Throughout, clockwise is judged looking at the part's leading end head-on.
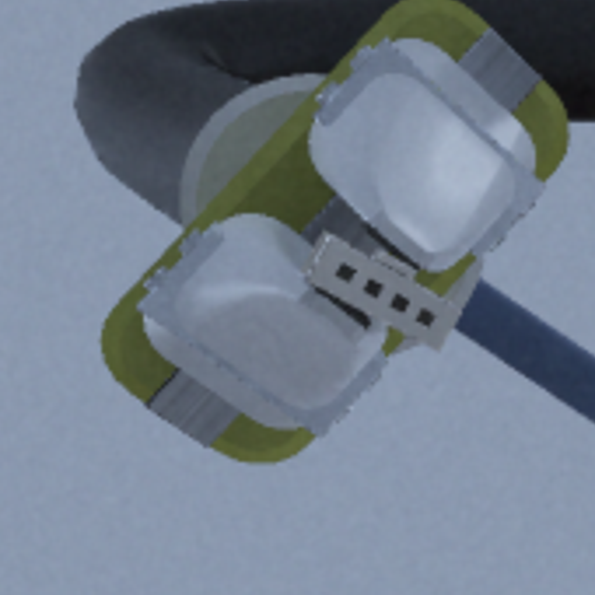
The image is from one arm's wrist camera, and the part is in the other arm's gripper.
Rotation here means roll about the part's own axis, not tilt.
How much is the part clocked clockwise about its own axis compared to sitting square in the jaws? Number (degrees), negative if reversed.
-11
